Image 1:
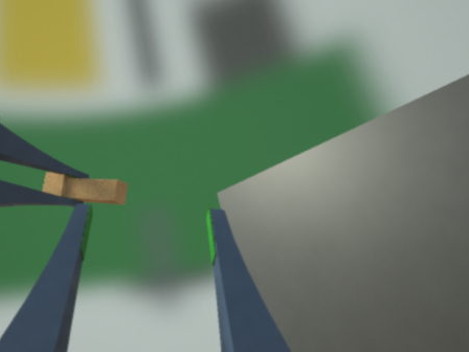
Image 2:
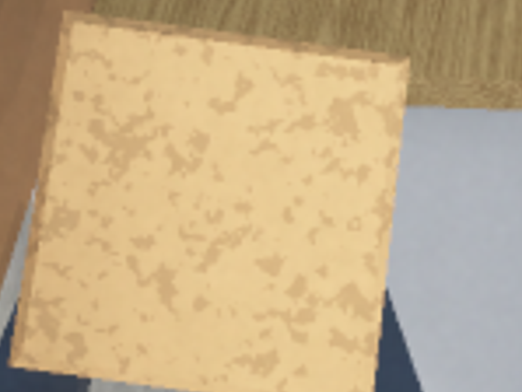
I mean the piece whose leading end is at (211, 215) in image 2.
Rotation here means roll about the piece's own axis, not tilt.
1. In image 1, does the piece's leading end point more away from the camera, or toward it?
Toward
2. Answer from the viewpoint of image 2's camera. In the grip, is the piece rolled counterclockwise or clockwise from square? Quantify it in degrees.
Clockwise, 6°
